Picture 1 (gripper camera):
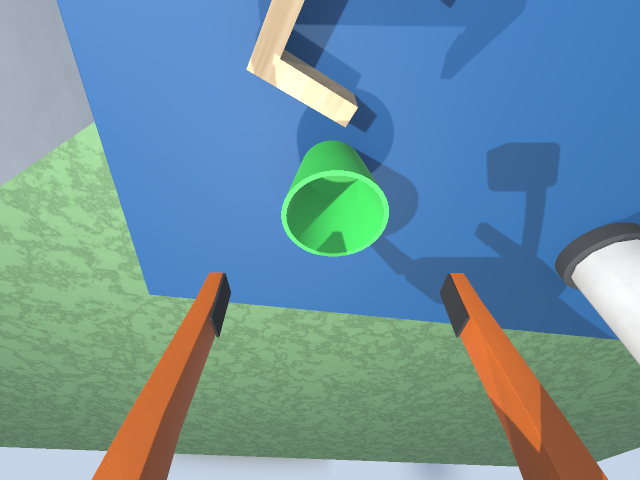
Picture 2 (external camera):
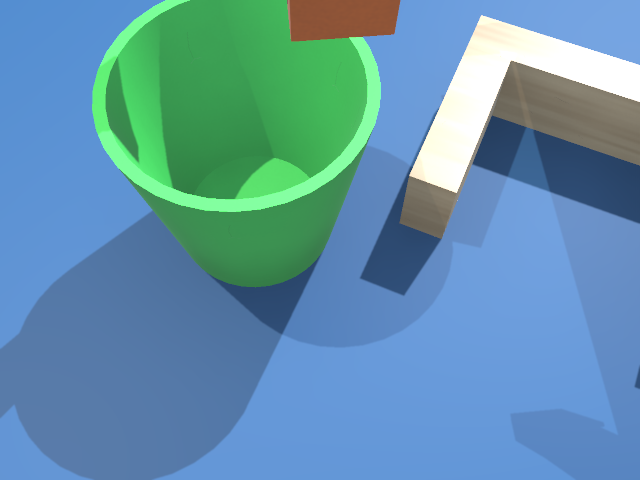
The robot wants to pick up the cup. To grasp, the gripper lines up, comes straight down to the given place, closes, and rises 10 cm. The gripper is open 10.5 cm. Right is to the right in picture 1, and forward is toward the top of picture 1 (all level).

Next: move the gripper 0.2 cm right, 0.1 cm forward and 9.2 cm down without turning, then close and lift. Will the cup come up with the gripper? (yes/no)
yes

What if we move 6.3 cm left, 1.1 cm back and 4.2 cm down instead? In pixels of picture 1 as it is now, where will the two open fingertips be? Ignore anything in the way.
(145, 242) and (316, 243)

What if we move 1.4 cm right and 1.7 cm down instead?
(261, 257) and (459, 258)

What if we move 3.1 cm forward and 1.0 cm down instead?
(219, 219) and (454, 220)

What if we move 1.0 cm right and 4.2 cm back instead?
(259, 330) and (440, 329)

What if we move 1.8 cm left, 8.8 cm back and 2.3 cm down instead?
(234, 337) and (376, 337)

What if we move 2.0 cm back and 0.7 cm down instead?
(238, 295) and (429, 295)

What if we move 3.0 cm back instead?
(239, 318) and (428, 318)
